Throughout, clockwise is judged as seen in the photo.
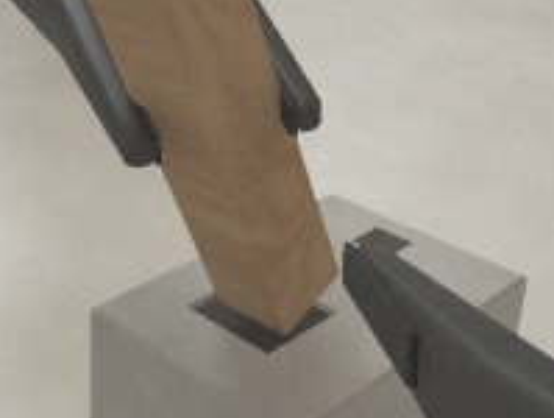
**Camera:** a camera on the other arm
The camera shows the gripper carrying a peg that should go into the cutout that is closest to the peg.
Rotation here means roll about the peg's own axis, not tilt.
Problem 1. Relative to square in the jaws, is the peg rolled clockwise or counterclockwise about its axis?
Counterclockwise
